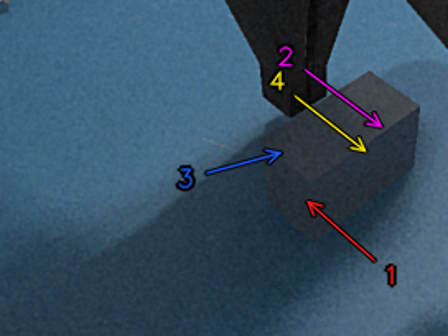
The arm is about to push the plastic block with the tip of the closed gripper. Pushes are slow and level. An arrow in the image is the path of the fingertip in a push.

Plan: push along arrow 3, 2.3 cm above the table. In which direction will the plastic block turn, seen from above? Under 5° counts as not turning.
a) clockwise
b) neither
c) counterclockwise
b
